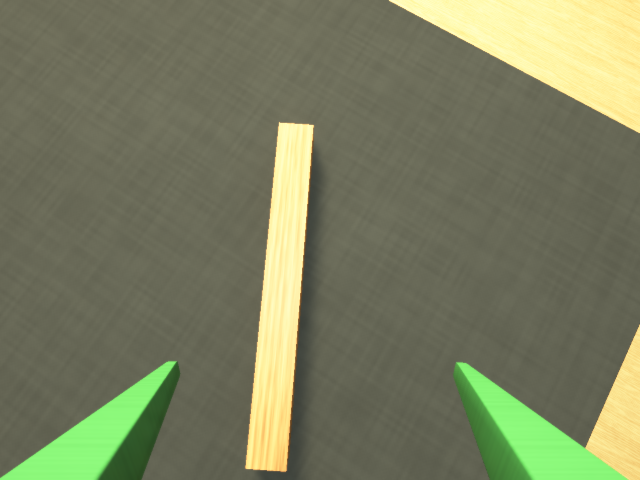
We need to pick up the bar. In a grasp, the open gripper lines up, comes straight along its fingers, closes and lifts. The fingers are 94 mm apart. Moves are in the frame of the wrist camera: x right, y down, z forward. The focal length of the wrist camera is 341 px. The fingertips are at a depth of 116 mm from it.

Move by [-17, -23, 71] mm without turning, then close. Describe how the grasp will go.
It's held firmly, and lifts cleanly.

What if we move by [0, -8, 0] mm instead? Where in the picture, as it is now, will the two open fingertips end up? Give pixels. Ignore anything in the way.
[179, 344] and [454, 345]

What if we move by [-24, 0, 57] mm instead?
[178, 325] and [363, 326]

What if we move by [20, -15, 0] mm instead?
[238, 322] and [513, 323]

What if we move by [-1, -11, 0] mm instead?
[175, 335] and [450, 336]

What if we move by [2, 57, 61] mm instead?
[230, 433] and [411, 433]

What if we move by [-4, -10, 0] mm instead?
[168, 337] and [443, 338]

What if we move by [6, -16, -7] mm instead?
[189, 326] and [483, 328]
